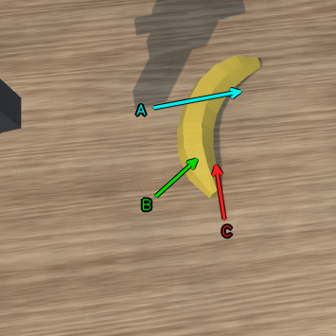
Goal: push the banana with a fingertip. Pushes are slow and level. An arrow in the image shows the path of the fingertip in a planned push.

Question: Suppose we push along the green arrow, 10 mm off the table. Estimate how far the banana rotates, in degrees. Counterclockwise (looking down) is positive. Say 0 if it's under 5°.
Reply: 14
